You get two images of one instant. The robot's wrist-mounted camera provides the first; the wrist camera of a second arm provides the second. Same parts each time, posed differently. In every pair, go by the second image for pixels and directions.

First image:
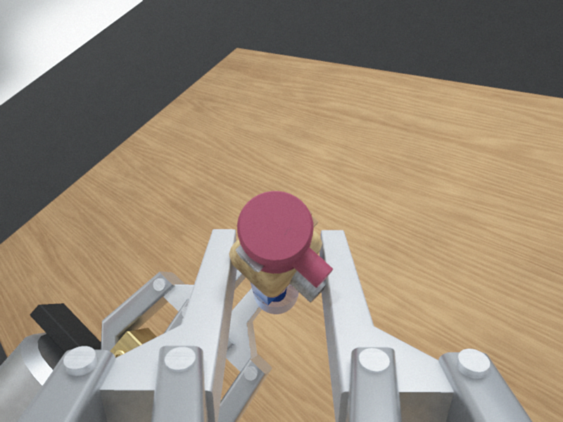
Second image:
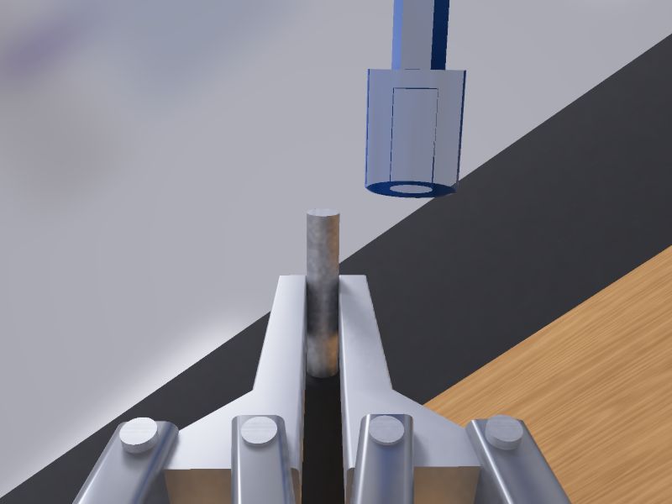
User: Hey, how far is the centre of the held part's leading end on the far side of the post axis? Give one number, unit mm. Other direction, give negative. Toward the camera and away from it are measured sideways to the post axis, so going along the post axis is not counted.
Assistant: -15.6
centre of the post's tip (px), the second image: (323, 212)
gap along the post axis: 7.6 mm

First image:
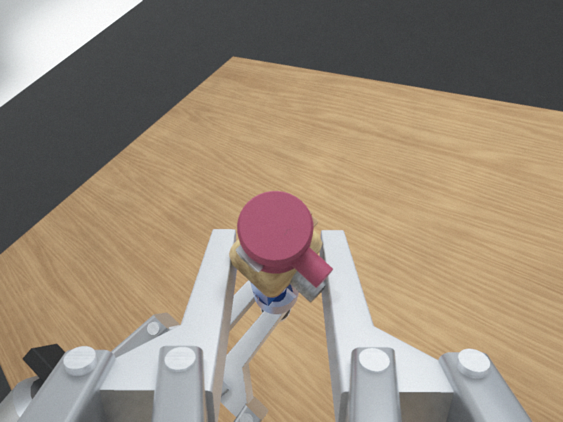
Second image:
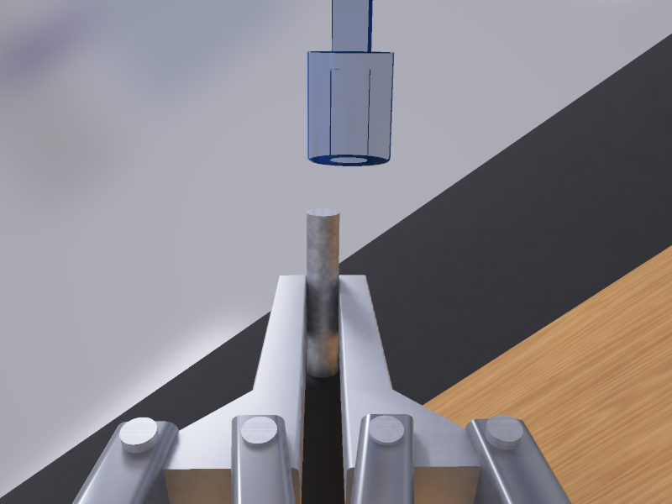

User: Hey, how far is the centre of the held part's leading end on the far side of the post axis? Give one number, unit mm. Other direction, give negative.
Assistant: -4.3
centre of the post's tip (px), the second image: (323, 212)
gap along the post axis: 10.1 mm
